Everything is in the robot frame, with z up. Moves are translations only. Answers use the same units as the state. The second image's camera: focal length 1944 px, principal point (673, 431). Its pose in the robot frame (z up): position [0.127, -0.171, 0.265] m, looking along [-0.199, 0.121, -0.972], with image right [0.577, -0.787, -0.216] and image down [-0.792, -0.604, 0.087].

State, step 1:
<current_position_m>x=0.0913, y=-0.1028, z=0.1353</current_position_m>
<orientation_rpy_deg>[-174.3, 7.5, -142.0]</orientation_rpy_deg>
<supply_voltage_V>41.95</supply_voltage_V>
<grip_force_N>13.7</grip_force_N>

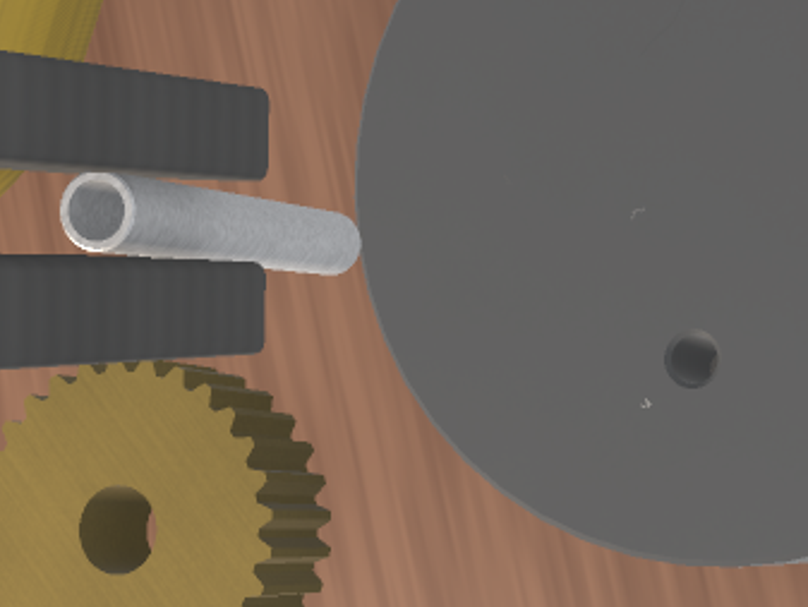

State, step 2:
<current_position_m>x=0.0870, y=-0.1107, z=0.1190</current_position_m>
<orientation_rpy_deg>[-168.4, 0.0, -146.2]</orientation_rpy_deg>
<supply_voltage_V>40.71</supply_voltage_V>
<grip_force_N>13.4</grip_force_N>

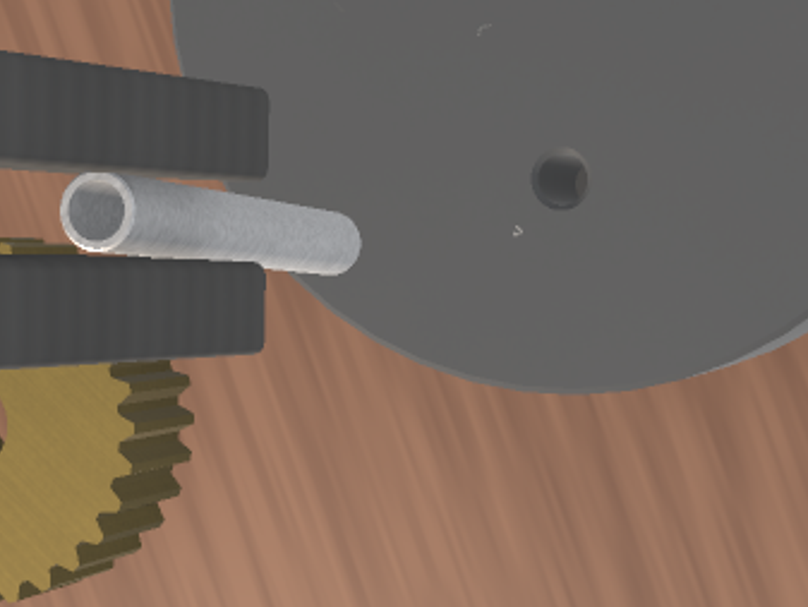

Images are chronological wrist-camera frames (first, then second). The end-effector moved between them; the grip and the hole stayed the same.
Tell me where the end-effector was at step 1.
x=0.0913, y=-0.1028, z=0.1353
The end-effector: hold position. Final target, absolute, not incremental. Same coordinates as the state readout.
x=0.0870, y=-0.1107, z=0.1190
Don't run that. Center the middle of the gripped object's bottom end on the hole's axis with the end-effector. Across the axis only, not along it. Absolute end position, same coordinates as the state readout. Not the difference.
x=0.0980, y=-0.1116, z=0.1190
